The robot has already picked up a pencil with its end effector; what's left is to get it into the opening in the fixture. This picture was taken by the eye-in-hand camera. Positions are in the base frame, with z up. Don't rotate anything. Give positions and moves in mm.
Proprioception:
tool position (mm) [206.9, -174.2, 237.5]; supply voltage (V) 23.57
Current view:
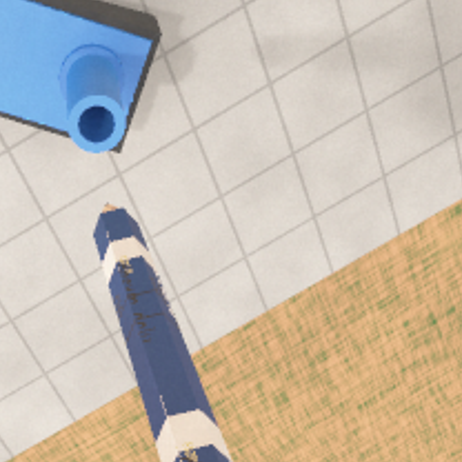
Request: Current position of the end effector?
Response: [206.9, -174.2, 237.5]
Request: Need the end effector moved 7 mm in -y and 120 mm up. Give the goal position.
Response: [206.9, -181.2, 357.5]
